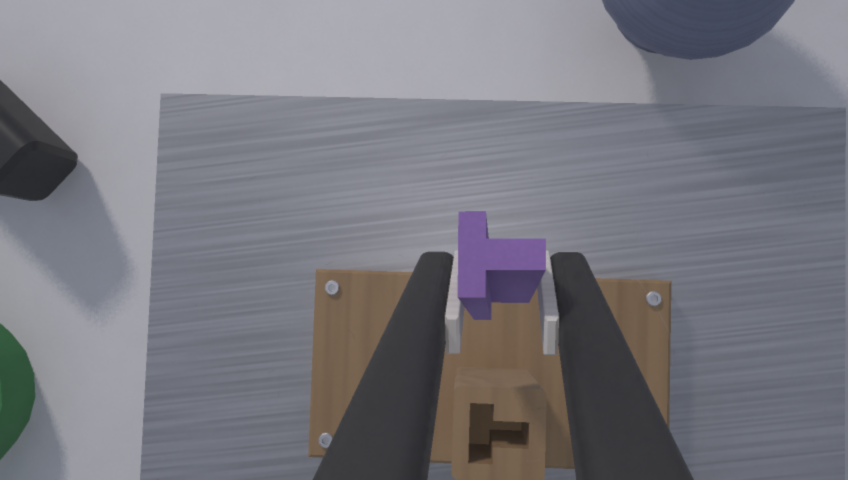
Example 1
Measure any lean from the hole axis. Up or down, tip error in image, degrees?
Down 6°

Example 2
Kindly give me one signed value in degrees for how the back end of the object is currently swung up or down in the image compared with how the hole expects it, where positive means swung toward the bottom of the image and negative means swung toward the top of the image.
-6°

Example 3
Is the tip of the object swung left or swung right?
It's swung right.

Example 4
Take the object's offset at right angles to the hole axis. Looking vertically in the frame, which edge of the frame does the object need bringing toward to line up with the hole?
The bottom edge

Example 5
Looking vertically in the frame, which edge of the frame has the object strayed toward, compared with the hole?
The top edge
